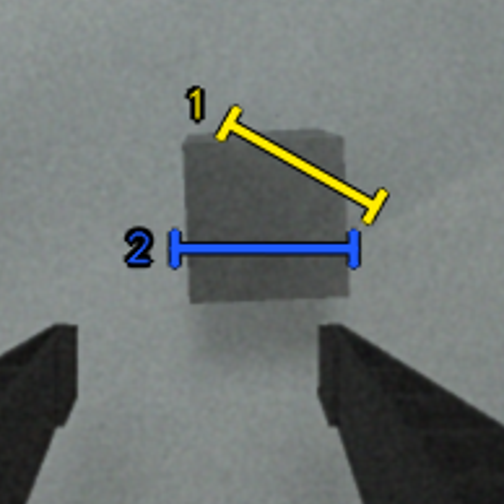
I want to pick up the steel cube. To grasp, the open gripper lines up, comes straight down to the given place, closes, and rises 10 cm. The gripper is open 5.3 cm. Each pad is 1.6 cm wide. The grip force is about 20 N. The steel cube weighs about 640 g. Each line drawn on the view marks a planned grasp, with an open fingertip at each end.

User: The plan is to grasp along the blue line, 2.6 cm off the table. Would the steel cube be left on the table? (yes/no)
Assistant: no
